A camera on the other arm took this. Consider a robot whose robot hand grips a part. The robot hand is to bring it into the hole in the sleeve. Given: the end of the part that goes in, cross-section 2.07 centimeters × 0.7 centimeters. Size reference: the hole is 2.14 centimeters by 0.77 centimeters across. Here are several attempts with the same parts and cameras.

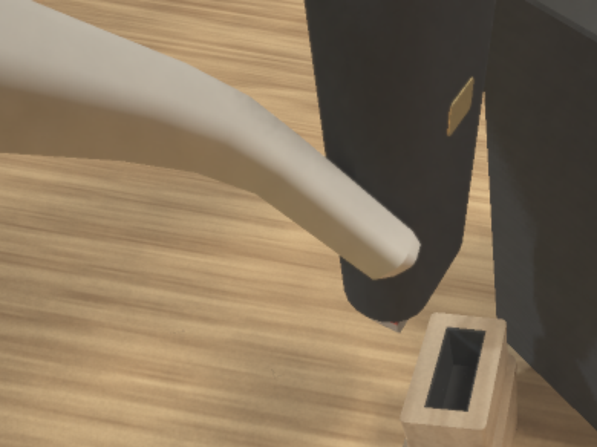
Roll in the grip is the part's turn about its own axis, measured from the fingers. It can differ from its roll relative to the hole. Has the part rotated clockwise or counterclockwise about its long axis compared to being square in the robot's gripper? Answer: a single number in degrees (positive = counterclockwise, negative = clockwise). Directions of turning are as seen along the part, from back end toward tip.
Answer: -14

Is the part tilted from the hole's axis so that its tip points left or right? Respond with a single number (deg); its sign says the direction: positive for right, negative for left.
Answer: -8
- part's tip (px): [405, 299]
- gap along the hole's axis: 12 mm

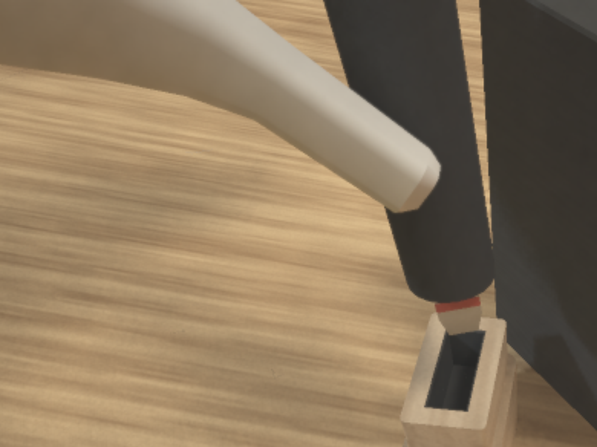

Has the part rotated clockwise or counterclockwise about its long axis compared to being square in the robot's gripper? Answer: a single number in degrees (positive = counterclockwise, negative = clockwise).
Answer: 13

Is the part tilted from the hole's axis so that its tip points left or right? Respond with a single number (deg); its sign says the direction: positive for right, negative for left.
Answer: 4
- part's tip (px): [458, 305]
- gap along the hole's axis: 17 mm

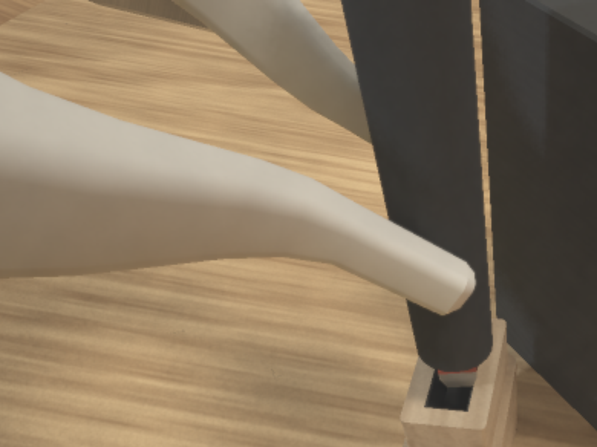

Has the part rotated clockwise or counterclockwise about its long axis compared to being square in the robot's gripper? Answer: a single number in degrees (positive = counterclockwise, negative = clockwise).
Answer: 0

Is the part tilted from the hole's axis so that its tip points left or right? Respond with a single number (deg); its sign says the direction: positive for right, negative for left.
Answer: 0
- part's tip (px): [459, 359]
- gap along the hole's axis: 0 mm

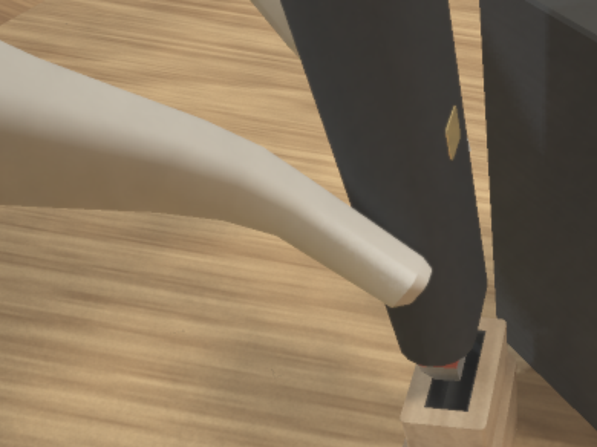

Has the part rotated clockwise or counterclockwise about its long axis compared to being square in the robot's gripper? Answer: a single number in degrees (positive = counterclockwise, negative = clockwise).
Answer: 0

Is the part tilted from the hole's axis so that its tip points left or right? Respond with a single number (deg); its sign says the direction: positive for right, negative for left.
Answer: 3
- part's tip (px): [454, 352]
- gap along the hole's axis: 2 mm

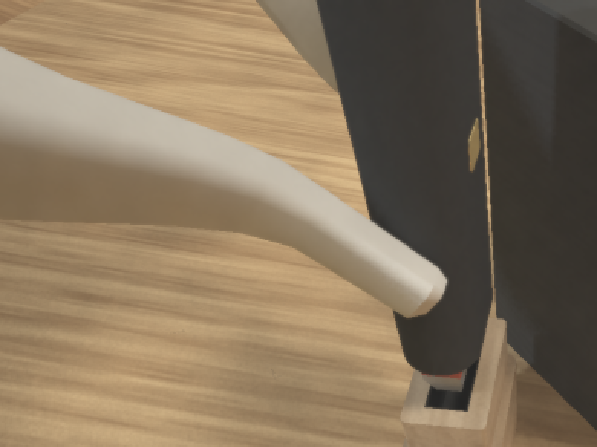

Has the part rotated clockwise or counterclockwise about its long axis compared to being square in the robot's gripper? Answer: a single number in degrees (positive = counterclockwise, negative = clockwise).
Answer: 0

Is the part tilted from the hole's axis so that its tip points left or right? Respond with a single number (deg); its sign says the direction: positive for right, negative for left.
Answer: 0
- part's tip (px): [456, 362]
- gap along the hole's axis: 1 mm

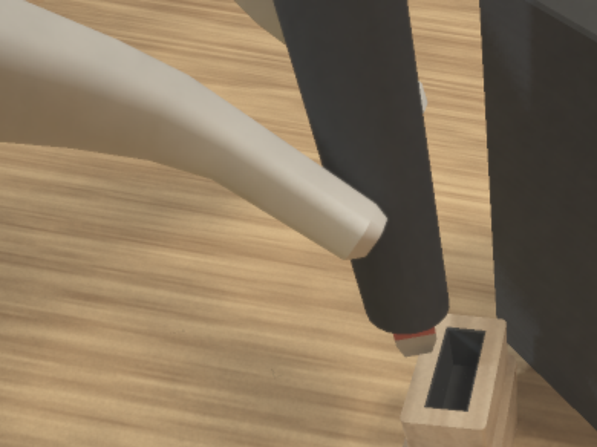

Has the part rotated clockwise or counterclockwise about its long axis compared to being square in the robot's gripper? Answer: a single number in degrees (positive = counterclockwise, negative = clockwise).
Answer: 21

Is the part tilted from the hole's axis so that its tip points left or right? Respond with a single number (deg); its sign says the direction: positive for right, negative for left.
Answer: 0
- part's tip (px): [411, 327]
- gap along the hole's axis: 9 mm

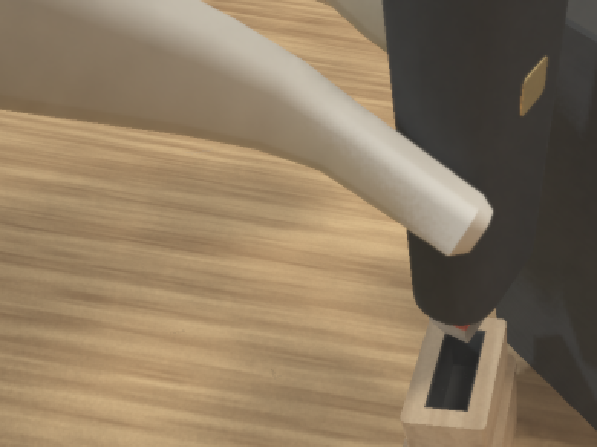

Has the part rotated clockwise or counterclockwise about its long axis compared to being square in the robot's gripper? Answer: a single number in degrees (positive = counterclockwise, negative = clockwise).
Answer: -17

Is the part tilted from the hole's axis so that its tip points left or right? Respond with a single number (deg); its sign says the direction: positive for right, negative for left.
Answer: -4
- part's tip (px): [474, 310]
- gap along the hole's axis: 13 mm
